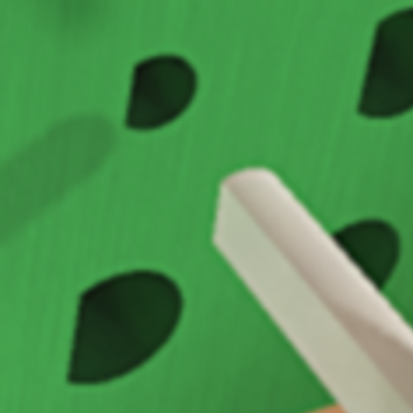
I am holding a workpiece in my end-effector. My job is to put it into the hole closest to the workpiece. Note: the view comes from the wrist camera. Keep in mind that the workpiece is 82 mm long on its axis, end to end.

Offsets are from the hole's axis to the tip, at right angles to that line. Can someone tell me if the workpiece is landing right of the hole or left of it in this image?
It's landing left of it.
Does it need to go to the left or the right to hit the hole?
right
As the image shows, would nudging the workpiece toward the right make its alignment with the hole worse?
No
